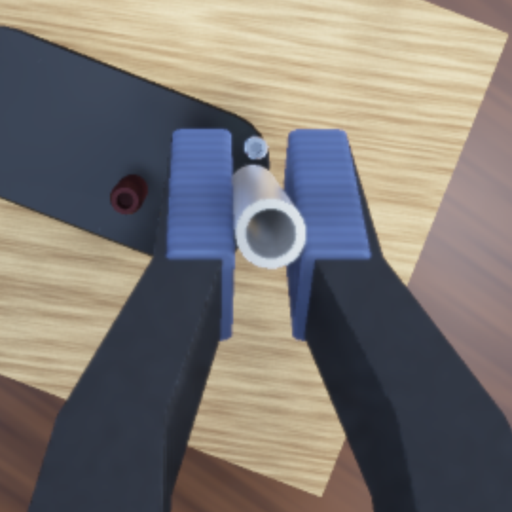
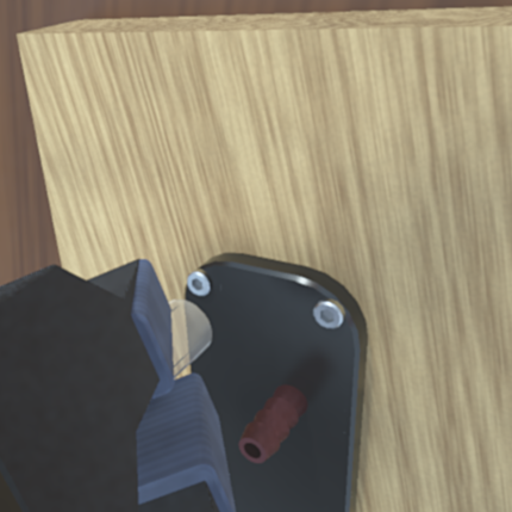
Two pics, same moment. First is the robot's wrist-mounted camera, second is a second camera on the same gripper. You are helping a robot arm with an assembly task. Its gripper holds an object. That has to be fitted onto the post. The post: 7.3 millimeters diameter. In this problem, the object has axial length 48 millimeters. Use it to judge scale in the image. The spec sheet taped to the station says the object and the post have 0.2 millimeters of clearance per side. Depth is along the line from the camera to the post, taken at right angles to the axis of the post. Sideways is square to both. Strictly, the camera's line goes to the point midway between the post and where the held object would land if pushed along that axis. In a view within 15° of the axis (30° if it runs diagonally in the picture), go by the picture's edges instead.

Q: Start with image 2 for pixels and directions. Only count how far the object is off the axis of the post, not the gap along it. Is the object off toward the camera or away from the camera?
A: toward the camera

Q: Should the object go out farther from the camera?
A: Yes

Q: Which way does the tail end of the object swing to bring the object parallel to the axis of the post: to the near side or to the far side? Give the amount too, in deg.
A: 0°
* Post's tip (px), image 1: [124, 200]
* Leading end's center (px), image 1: [252, 189]
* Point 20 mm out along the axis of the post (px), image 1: [113, 217]
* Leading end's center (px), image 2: [187, 324]
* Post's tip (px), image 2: [252, 450]
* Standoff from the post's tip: 0.1 mm
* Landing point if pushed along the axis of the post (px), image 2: [188, 324]
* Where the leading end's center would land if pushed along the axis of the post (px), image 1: [252, 189]

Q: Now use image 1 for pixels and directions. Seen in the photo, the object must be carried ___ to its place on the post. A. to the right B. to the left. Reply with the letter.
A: B

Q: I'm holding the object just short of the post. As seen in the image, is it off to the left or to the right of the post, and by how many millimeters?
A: To the right, 27.1 mm
